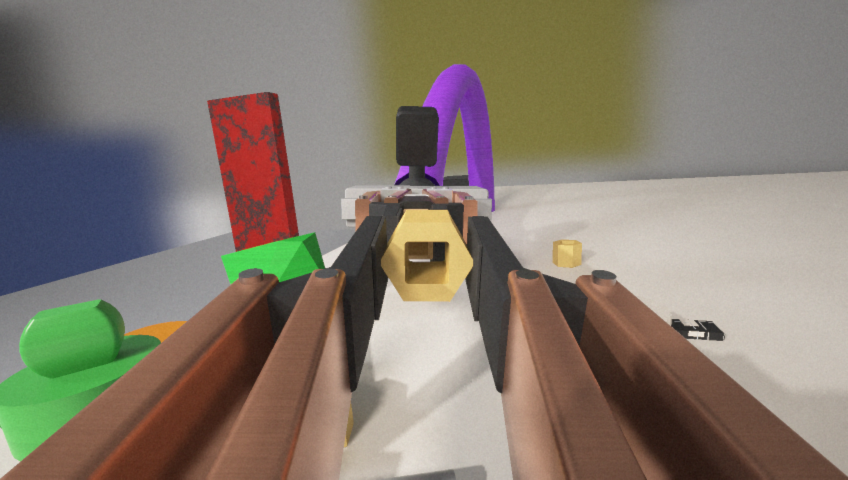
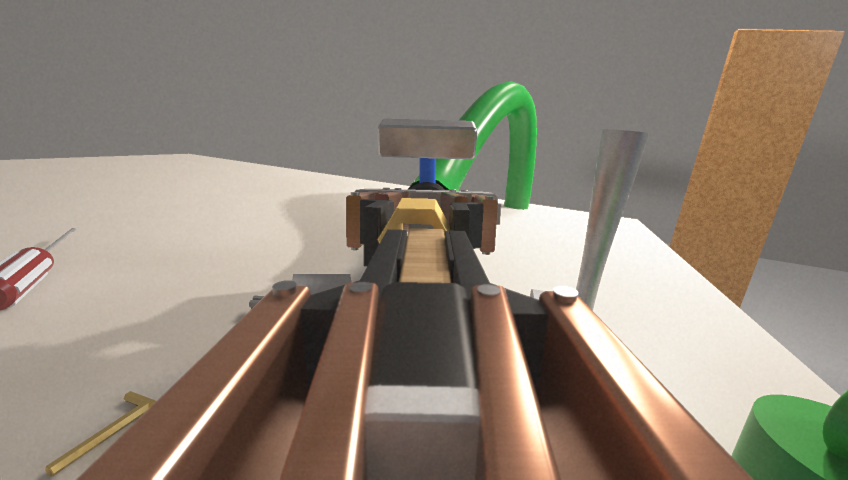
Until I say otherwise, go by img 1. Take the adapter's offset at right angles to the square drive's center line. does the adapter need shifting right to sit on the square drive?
no
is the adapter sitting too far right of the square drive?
yes
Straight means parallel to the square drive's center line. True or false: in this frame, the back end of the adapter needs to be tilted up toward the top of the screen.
True
